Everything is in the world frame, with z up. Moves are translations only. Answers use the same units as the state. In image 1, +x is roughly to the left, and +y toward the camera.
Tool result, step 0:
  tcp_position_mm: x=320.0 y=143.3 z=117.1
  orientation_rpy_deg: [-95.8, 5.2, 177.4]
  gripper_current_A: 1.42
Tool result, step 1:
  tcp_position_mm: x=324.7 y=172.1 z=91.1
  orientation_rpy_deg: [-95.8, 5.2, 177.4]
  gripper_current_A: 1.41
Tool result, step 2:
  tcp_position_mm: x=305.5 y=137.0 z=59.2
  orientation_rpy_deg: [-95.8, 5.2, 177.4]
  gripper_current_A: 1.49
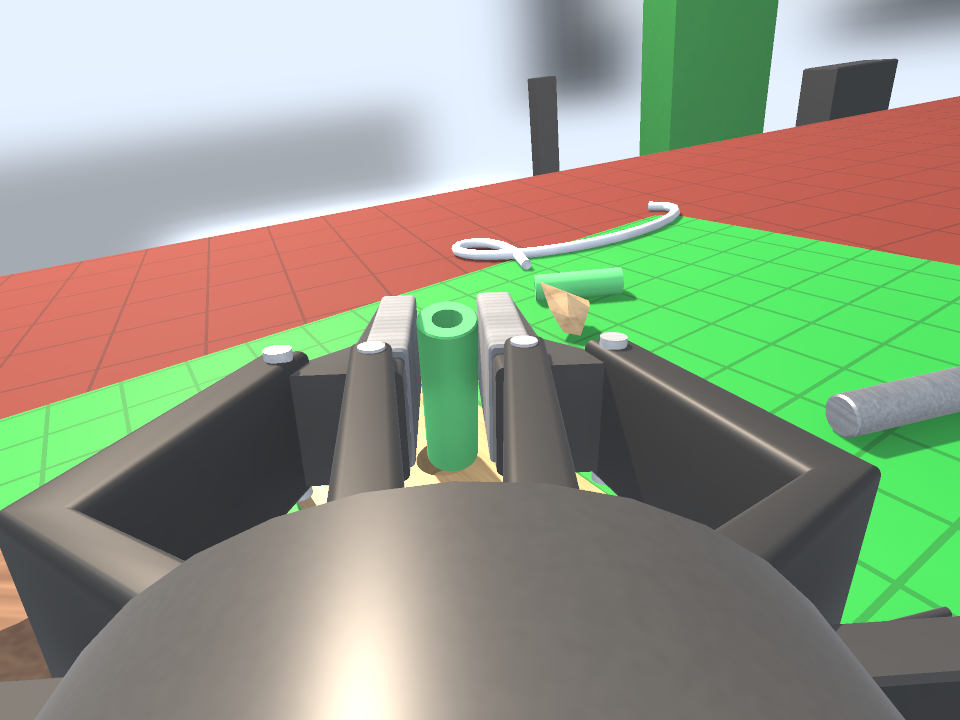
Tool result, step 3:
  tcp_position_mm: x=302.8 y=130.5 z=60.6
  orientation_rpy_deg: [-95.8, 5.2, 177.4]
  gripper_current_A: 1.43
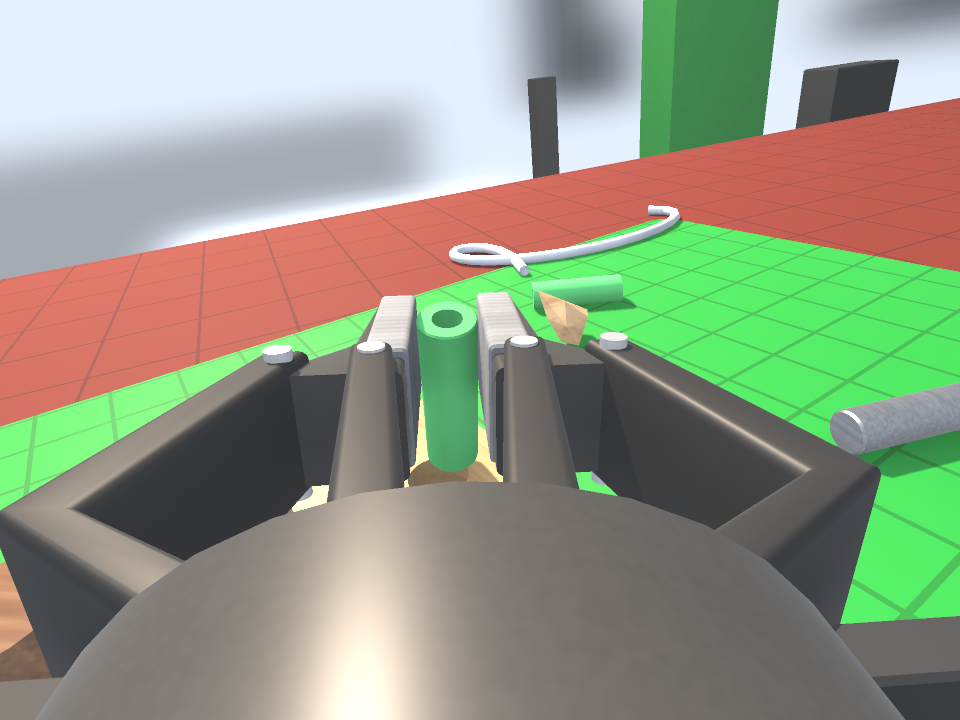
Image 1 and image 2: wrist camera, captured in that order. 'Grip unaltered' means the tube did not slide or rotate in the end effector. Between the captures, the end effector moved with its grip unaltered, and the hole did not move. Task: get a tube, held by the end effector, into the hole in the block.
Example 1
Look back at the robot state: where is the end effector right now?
x=302.8 y=130.5 z=60.6
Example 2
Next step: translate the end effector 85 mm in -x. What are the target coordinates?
x=217.8 y=130.5 z=60.6
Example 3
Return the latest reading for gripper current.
1.43 A
